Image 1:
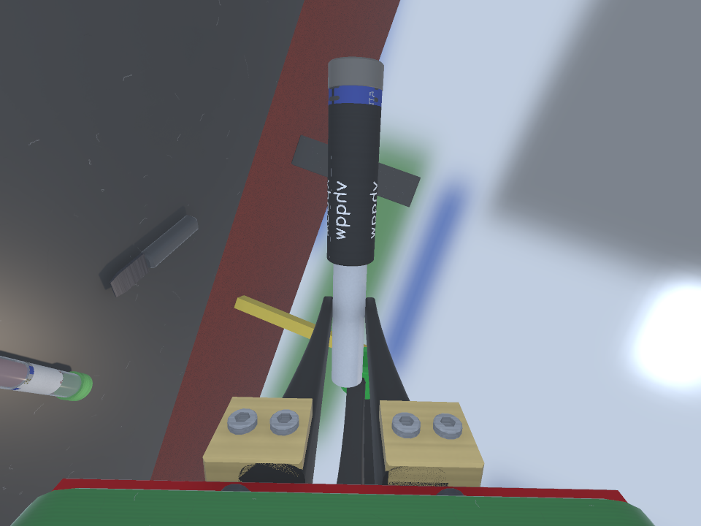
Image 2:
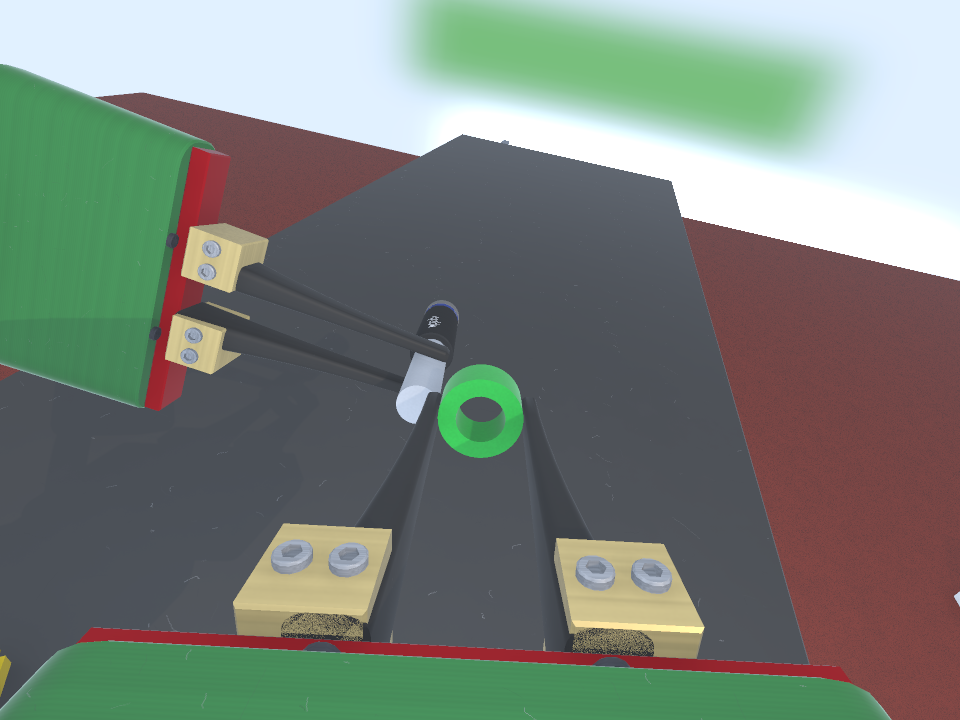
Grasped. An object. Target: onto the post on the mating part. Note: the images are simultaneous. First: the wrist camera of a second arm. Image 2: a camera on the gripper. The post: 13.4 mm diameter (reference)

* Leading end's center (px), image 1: (366, 359)
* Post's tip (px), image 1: (346, 378)
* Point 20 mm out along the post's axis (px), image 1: (345, 415)
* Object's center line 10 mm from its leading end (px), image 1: (365, 376)
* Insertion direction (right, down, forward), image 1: [0.03, -0.95, -0.30]
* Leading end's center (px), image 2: (481, 401)
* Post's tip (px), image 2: (417, 404)
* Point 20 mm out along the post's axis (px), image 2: (408, 433)
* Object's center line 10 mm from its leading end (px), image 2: (480, 414)
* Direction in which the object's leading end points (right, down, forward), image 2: [0.01, -0.32, 0.95]
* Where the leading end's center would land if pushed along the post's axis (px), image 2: (481, 399)
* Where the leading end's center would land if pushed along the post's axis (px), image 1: (366, 355)
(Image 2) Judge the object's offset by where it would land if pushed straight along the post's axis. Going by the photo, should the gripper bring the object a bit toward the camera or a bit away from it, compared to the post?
A bit away from the camera, 5 mm.
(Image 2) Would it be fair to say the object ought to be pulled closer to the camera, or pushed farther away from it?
pushed
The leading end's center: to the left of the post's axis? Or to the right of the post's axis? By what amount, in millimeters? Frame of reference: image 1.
9 mm right
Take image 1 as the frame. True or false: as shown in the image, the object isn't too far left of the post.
True
